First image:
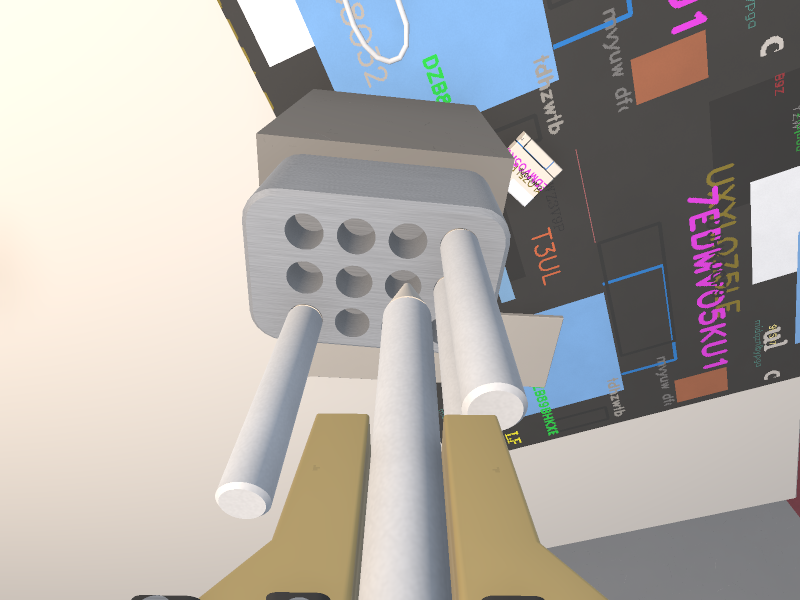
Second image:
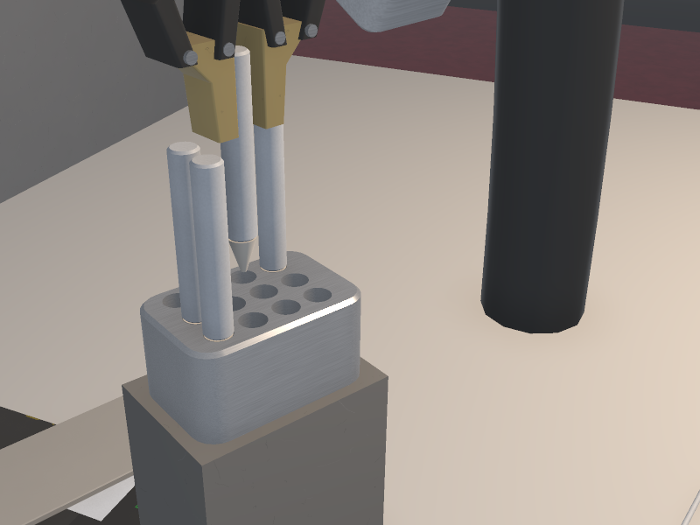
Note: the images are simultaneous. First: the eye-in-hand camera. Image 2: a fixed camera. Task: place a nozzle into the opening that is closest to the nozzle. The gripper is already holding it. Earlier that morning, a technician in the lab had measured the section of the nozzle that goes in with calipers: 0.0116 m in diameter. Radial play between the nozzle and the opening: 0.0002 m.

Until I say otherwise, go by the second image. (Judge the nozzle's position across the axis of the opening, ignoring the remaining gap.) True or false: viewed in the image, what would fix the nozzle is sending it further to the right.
True
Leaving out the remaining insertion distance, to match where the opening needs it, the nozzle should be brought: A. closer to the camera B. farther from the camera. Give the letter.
A
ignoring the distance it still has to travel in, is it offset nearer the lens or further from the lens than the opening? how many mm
further from the lens, 4 mm
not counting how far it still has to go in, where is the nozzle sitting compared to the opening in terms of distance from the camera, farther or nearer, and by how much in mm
farther, 4 mm
